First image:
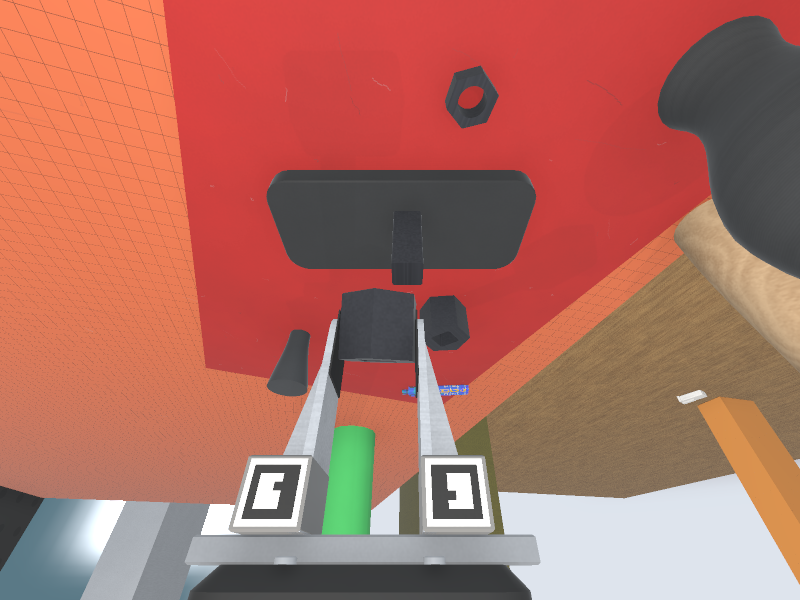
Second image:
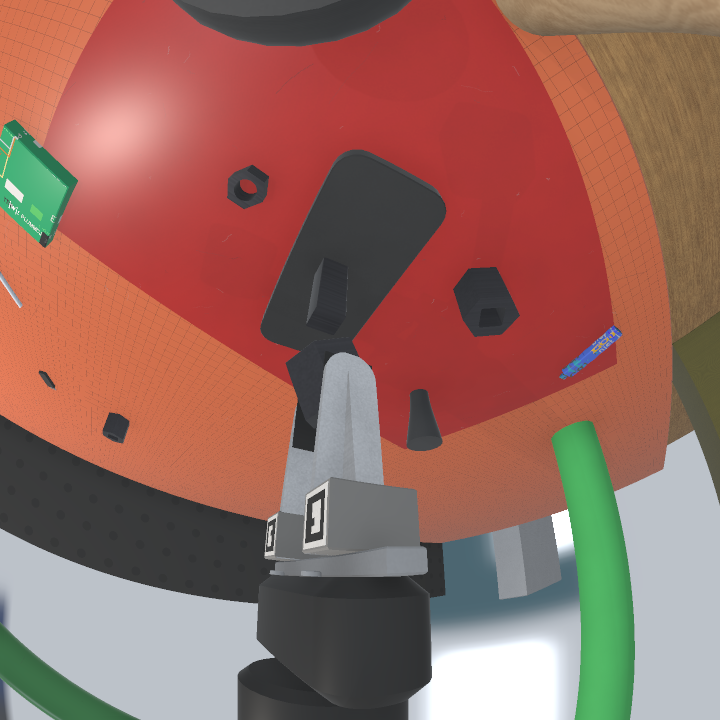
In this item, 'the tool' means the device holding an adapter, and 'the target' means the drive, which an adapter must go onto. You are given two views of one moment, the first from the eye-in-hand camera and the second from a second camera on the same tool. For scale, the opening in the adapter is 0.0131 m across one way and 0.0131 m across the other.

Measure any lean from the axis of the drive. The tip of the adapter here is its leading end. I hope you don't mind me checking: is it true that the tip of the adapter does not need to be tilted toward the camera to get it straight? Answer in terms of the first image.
Yes
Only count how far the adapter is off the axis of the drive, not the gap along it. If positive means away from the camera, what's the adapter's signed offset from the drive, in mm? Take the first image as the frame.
+3.6 mm
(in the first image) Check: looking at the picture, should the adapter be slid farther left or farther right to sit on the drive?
Farther right
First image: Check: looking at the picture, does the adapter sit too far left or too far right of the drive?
Too far left
